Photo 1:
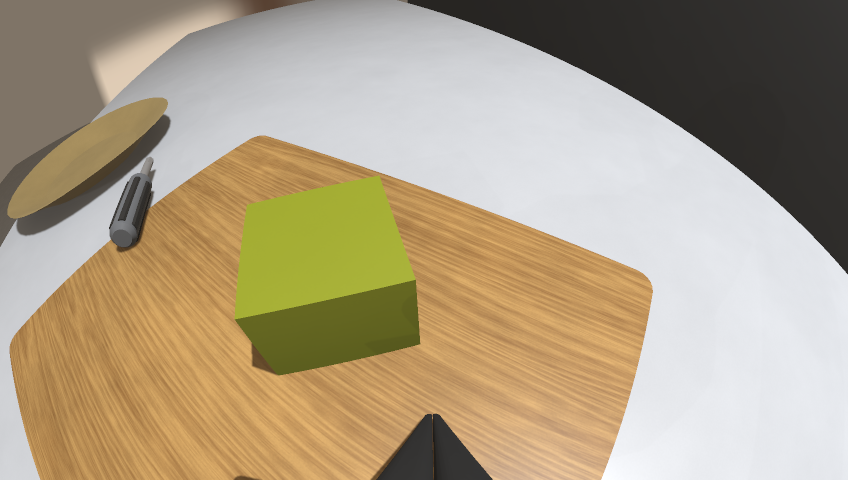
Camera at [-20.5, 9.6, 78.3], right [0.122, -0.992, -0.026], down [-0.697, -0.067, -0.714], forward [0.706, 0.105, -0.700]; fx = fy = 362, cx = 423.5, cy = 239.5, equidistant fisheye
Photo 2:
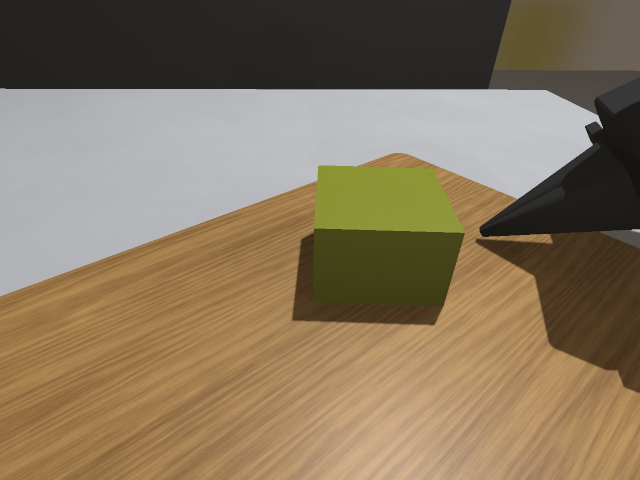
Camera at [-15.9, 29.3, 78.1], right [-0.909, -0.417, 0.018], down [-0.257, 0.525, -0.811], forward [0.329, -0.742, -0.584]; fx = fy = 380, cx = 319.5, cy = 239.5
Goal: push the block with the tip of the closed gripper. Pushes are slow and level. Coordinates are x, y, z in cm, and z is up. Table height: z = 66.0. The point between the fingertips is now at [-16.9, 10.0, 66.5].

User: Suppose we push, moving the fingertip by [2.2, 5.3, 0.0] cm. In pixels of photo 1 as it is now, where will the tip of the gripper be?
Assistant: [302, 342]

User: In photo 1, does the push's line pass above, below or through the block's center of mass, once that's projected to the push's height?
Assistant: Below it

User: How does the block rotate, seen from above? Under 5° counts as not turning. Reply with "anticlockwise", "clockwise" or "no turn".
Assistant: clockwise
